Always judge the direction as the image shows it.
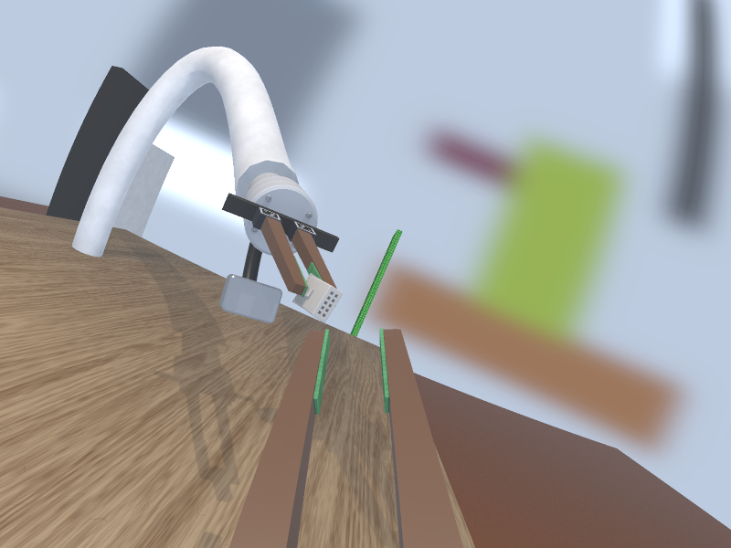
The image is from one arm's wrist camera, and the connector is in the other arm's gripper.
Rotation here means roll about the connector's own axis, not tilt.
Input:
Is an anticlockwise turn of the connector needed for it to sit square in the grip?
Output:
yes
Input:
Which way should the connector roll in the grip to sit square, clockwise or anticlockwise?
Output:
anticlockwise
